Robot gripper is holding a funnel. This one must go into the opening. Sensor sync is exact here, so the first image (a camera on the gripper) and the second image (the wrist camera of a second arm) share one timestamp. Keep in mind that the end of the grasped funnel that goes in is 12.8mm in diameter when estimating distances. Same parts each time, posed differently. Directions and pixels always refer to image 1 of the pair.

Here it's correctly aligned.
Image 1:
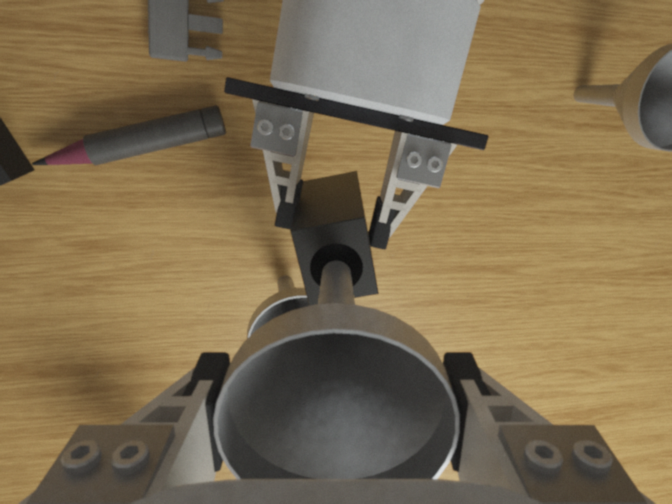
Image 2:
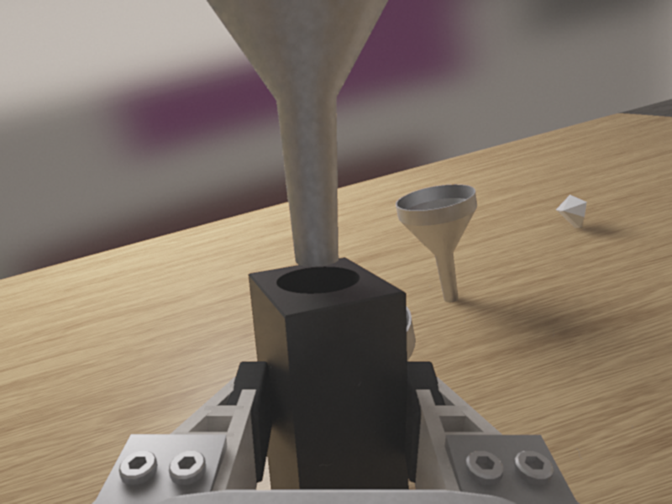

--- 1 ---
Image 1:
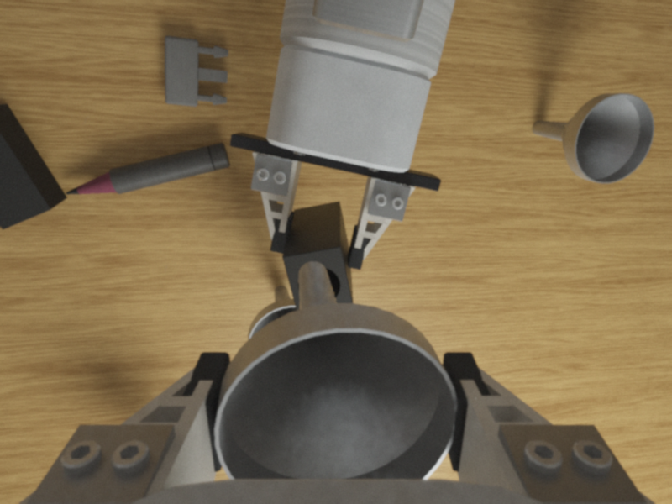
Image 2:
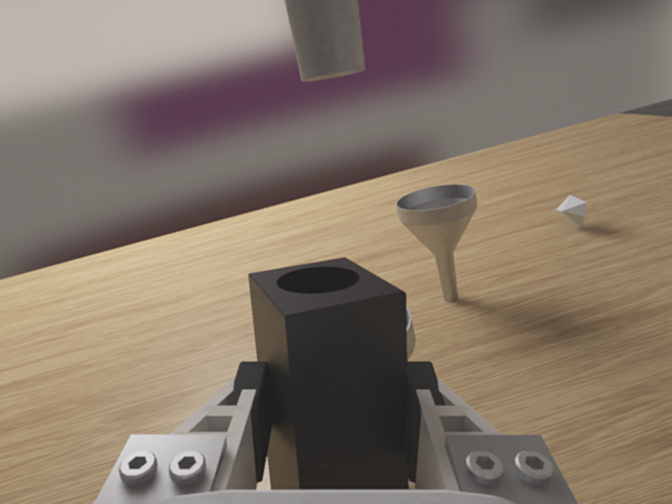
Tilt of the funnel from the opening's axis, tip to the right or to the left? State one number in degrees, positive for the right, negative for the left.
-7

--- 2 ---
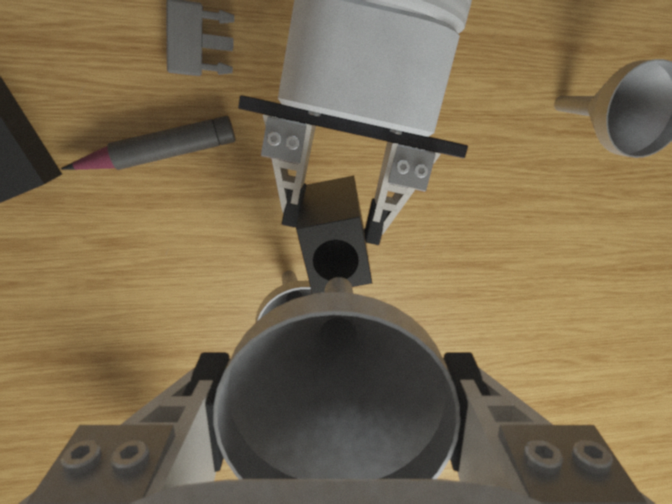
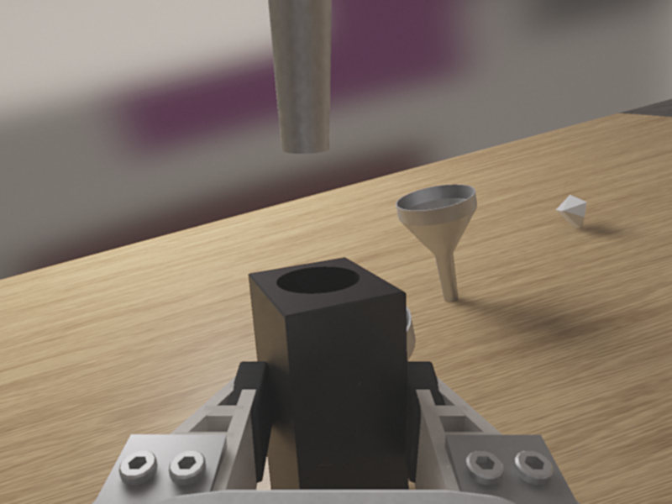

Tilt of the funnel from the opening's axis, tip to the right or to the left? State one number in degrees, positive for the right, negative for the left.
1

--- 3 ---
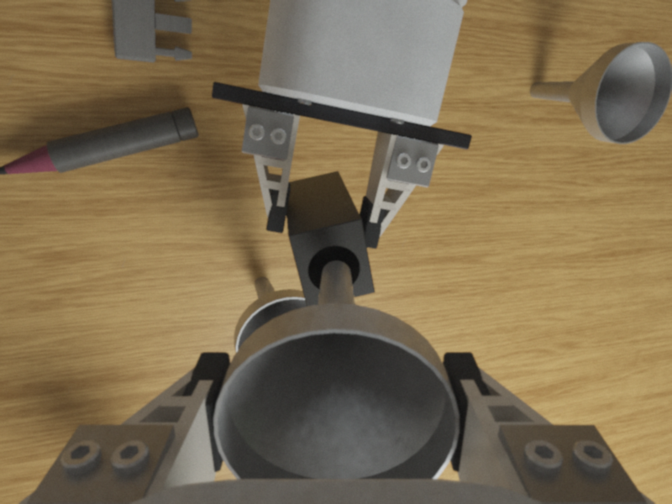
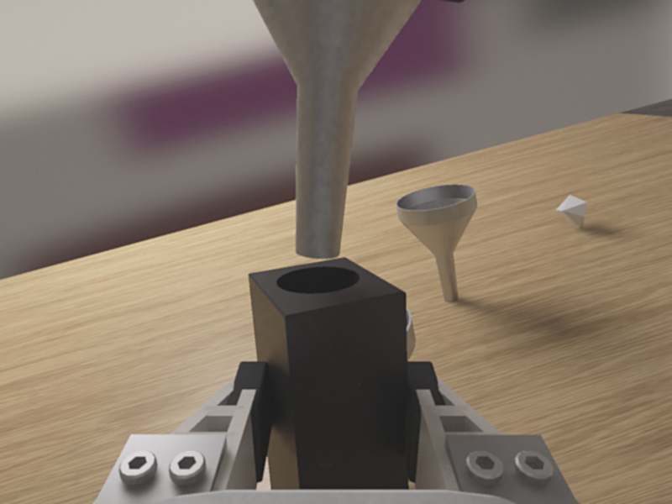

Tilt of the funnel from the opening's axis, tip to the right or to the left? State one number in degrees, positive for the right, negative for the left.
7

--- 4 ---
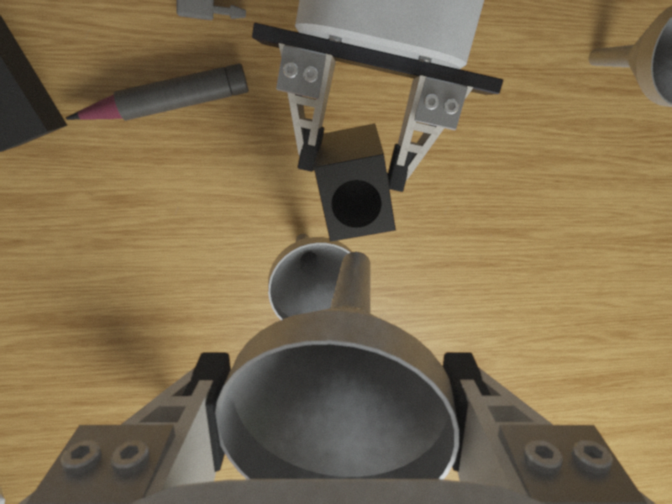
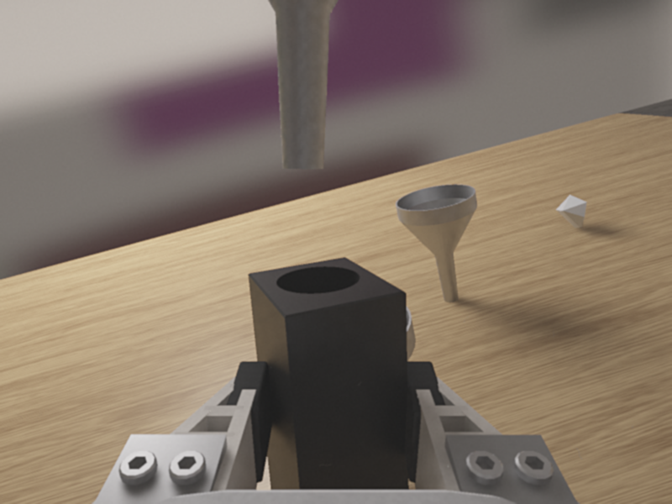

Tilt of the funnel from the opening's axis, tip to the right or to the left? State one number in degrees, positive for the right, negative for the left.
4

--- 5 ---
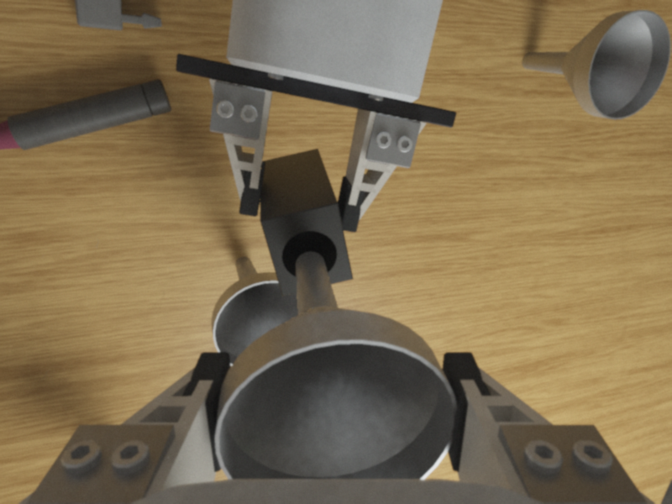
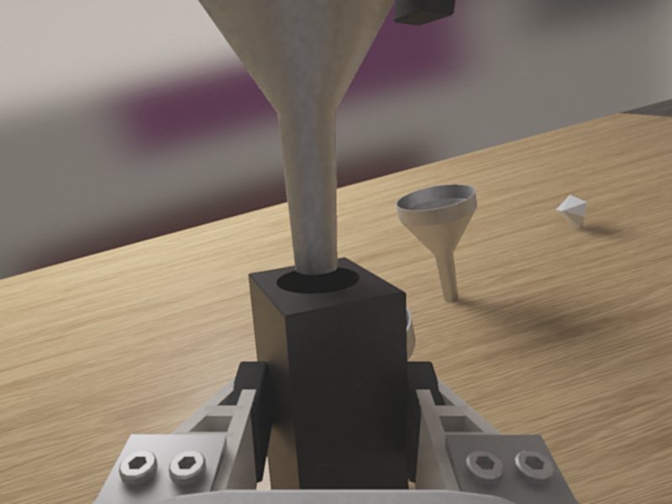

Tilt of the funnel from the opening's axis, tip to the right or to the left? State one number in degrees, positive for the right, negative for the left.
0
